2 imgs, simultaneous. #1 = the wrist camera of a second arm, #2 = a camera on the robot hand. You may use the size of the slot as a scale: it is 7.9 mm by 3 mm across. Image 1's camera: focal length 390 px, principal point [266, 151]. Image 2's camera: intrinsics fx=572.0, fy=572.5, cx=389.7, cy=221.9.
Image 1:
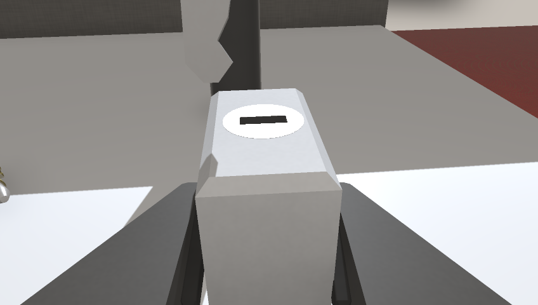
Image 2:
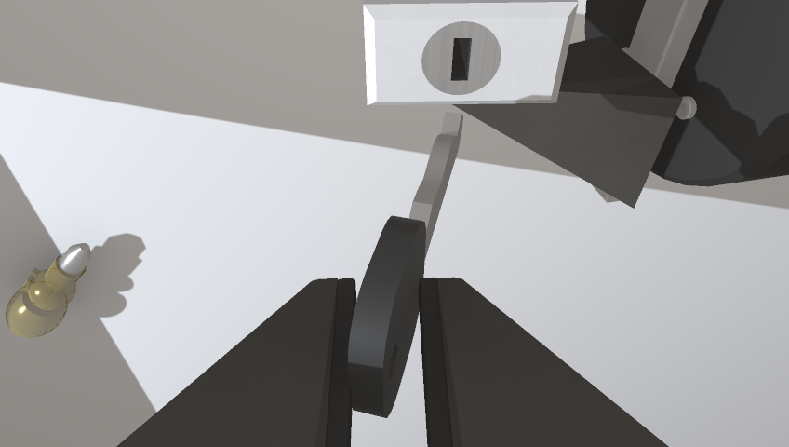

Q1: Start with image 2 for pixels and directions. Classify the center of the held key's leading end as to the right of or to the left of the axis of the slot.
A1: left

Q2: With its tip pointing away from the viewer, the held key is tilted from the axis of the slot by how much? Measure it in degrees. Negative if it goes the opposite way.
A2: 4

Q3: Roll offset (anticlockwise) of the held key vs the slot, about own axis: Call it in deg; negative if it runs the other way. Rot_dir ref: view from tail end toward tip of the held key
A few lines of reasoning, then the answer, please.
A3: Across its tip, its midline runs from [447, 120] to [462, 122]
Matched to the slot, that would run from [447, 120] to [462, 122]
So it's rolled about 0°
So: 0

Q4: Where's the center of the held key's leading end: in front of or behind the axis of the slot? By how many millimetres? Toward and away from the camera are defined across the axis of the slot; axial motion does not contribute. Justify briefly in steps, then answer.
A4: Image 2: tip at [455, 121], slot at [461, 59]
Image 1: tip at [211, 82], slot at [263, 120]
Let g be the gap along the axis, d the offset away from image 2's camera, and s the offset to the right in image 2
s ≈ -3.0 mm
In image 2 it looks 9.6 mm out along the axis: 0.47 g + 0.88 d + 0.03 s = 9.6
In image 1 it looks 6.2 mm out along the axis: 0.91 g - 0.12 d - 0.4 s = 6.2
Solving: g = 6.5 mm, d = 7.5 mm
So: behind, 7.5 mm

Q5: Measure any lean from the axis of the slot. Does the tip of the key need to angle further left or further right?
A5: Further left

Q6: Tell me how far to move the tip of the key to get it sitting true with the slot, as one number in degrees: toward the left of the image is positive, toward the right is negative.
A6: 15°

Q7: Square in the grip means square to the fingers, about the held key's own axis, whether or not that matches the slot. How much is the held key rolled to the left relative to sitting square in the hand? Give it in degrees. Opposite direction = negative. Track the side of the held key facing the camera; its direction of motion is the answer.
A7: 0
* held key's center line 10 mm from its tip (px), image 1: [207, 16]
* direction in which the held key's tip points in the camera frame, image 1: [0.03, 0.97, 0.24]
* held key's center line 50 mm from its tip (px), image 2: [375, 360]
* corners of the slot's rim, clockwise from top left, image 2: [453, 38], [471, 37], [467, 80], [450, 80]
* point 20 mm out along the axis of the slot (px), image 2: [475, 124]
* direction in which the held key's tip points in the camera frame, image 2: [0.26, -0.65, 0.71]
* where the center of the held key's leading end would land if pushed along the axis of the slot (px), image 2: [451, 101]
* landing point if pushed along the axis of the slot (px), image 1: [215, 119]

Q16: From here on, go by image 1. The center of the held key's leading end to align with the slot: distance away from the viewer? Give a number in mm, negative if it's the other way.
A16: -1.2

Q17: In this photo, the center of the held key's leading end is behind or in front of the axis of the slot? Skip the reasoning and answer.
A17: behind
